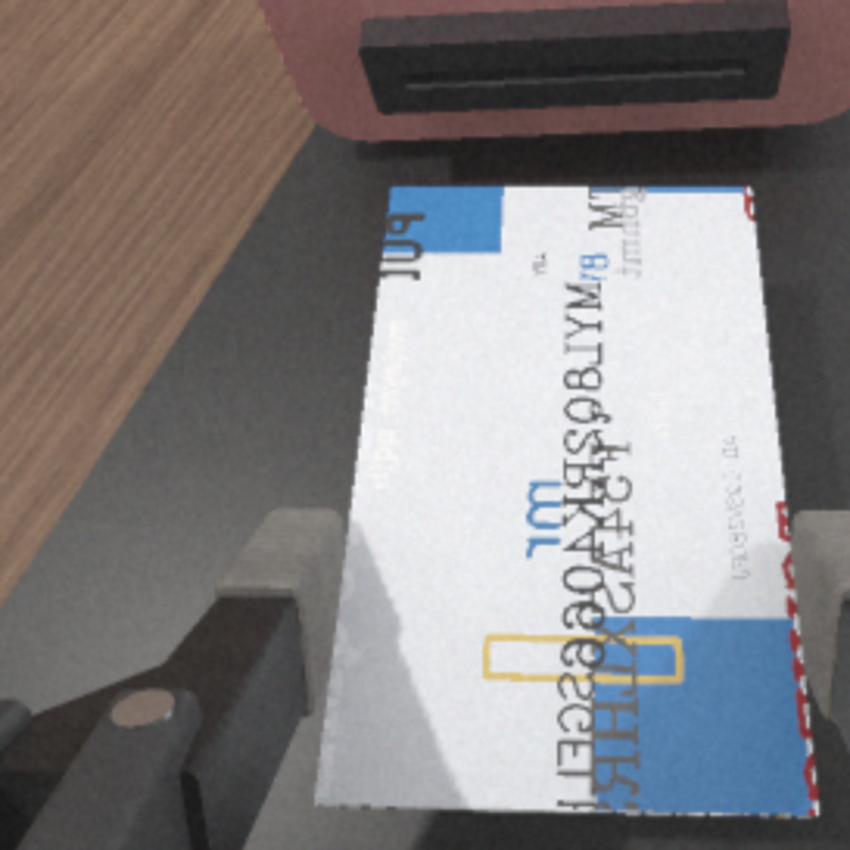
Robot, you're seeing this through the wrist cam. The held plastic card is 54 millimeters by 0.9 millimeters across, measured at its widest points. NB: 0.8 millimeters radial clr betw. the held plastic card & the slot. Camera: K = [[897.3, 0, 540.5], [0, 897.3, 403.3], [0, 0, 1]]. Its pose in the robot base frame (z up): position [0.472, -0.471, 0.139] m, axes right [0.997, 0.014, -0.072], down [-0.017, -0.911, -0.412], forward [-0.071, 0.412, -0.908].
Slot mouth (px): (572, 74)
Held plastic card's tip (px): (569, 187)
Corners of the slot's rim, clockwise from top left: (404, 75), (745, 60), (743, 72), (407, 86)
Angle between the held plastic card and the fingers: 45 degrees
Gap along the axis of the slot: 24.5 mm
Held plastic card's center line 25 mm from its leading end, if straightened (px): (569, 333)
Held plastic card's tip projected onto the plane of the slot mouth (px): (570, 65)
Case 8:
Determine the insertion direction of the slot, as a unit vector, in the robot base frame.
[0.00, 1.00, 0.00]
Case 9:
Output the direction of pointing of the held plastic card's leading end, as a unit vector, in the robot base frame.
[0.00, 1.00, -0.05]
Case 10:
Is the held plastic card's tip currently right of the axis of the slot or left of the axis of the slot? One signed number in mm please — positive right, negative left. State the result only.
-0.5
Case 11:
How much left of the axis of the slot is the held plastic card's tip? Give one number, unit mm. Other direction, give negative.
0.5
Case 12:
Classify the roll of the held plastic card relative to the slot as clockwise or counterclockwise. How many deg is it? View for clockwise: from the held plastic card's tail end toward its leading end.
3 degrees clockwise
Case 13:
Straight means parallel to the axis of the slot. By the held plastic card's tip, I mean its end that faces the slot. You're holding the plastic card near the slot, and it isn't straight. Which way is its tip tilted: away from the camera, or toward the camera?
away
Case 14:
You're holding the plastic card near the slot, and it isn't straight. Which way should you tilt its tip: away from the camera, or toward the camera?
toward
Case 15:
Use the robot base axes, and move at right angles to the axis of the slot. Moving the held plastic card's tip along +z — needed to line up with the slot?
No
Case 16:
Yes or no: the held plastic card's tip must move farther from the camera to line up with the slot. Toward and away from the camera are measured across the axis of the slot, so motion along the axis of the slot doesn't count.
Yes
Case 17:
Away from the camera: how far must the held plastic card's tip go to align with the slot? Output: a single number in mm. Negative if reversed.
1.9
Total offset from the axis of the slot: 2.0 mm
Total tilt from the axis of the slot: 3 degrees
